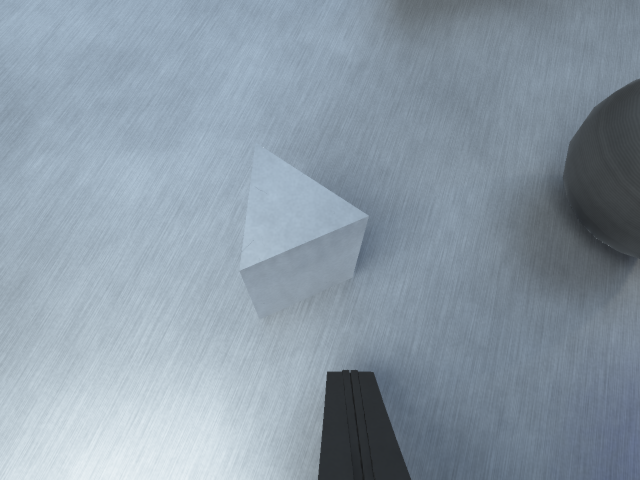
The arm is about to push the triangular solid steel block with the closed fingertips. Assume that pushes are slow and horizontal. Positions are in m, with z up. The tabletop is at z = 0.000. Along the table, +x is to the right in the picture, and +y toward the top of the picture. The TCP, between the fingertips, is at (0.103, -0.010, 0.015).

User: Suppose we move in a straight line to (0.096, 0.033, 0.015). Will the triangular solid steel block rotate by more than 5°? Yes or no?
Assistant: Yes

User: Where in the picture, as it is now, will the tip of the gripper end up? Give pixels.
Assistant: (320, 230)

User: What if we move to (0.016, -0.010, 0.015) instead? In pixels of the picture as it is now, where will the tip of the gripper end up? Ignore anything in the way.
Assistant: (0, 381)

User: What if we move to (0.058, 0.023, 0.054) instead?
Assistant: (135, 190)
